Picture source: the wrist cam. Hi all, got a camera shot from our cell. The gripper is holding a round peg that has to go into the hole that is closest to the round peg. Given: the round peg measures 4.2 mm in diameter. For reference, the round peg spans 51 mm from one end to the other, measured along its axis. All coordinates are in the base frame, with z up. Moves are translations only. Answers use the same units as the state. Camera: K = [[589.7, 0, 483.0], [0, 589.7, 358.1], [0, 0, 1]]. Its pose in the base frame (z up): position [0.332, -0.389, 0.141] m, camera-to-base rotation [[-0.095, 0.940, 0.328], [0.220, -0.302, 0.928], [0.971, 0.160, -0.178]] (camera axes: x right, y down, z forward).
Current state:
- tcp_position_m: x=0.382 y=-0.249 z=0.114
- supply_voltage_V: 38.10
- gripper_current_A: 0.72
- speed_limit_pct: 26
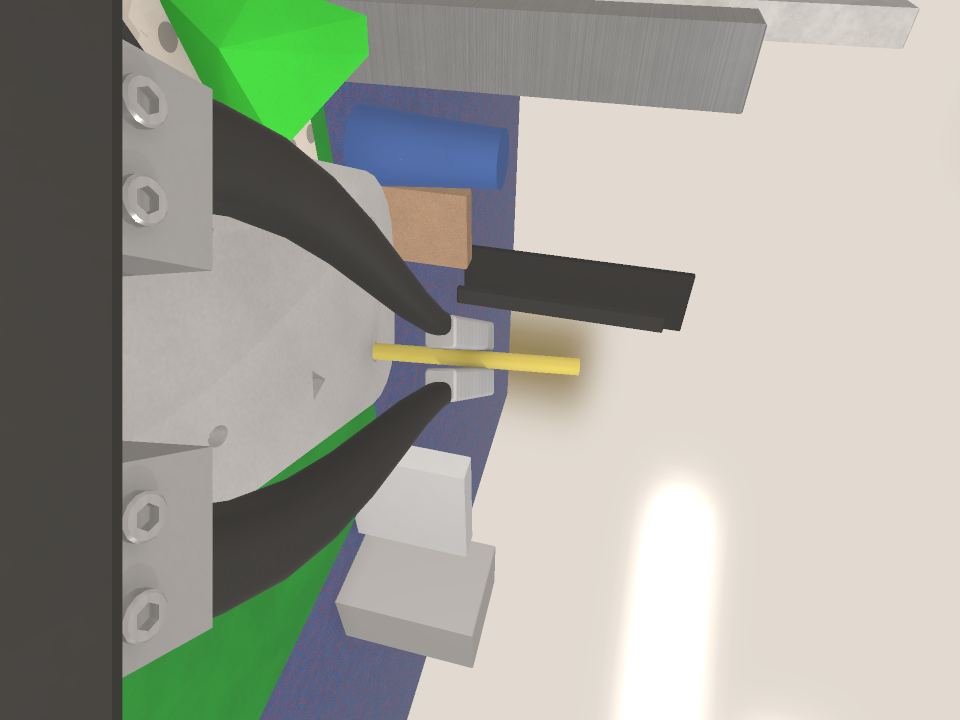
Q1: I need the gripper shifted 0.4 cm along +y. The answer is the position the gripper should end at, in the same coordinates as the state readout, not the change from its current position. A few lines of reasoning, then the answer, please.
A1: Now at x=0.382 y=-0.249 z=0.114
Move by x=0.000 y=0.004 z=0.000
x: 0.382 + 0.000 = 0.382
y: -0.249 + 0.004 = -0.245
z: 0.114 + 0.000 = 0.114
Answer: x=0.382 y=-0.245 z=0.114

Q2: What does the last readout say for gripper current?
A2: 0.72 A

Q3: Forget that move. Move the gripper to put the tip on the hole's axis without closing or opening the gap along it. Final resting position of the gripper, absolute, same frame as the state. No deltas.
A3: x=0.383 y=-0.246 z=0.114
